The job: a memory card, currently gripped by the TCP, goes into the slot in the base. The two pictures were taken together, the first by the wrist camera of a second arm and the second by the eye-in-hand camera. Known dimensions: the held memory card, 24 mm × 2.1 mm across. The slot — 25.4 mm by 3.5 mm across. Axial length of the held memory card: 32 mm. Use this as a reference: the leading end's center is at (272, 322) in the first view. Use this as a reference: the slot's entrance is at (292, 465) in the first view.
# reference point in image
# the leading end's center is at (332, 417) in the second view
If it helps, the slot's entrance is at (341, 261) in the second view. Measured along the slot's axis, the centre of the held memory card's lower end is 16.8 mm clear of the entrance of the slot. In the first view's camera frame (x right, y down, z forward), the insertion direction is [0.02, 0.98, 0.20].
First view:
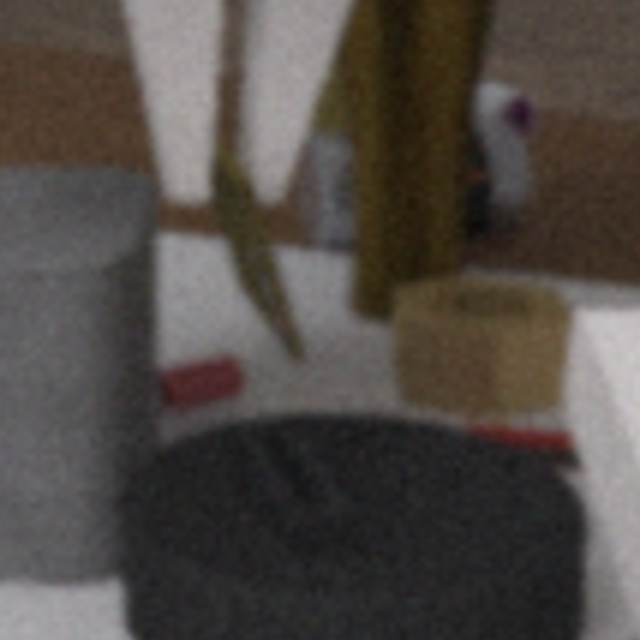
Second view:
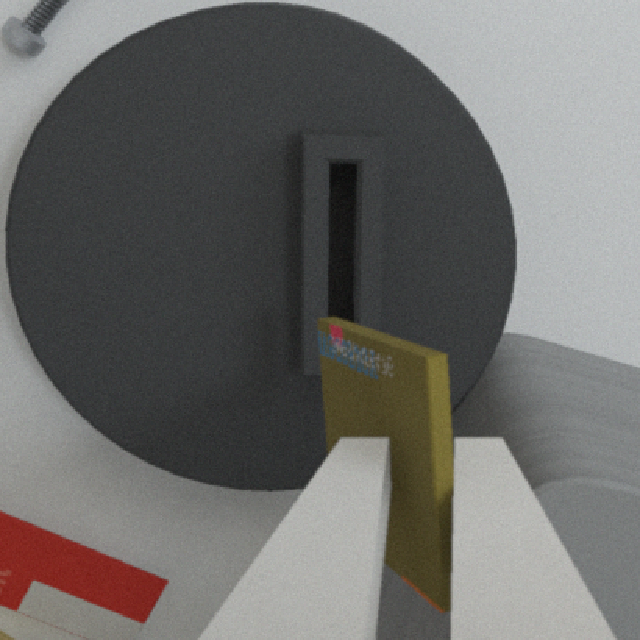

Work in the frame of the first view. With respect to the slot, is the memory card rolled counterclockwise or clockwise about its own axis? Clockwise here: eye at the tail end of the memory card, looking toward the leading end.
Counterclockwise
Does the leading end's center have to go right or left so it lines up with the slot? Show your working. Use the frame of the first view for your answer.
Leading end at (272, 322), slot at (292, 465)
Gap along the axis ≈ 16.8 mm
Pushed straight in, it lands at (272, 427)
Its miss has a component of 20.2 px left
Scale that way ≈ 6.77 px/mm
Offset = 20.2 / 6.77 = 3.0 mm
=> Right
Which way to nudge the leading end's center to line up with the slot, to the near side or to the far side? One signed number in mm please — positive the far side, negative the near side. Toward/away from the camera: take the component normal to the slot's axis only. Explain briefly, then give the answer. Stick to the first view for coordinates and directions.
The first view: leading end at (272, 322), slot at (292, 465)
The second view: leading end at (332, 417), slot at (341, 261)
Let g be the gap along the axis, d the offset away from the first view's camera, and s the offset to the right in the first view
s ≈ -3.0 mm
In the first view it looks 21.0 mm out along the axis: 0.92 g + 0.39 d = 21.0
In the second view it looks 18.4 mm out along the axis: 0.26 g + 0.92 d - 0.31 s = 18.4
Solving: g = 16.8 mm, d = 14.2 mm
=> -14.2
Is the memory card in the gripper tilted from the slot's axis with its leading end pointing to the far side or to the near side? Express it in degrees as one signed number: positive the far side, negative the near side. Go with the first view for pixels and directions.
+16
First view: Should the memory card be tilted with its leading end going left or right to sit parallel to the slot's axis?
Left
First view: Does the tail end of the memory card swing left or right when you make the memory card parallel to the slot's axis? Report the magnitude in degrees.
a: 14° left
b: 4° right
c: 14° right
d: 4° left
c
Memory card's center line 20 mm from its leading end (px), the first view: (238, 212)
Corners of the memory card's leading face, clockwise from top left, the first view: (239, 288), (252, 283), (307, 359), (294, 364)
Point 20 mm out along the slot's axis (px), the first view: (292, 334)
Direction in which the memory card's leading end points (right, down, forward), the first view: [0.29, 0.86, 0.43]
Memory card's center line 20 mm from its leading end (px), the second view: (395, 456)
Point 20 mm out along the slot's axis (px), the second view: (343, 308)
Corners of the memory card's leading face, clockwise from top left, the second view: (316, 318), (333, 316), (348, 513), (331, 517)
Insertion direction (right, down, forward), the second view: [-0.13, -0.31, 0.94]
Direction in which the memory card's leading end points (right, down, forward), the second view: [-0.44, -0.10, 0.89]
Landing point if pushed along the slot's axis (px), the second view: (332, 367)
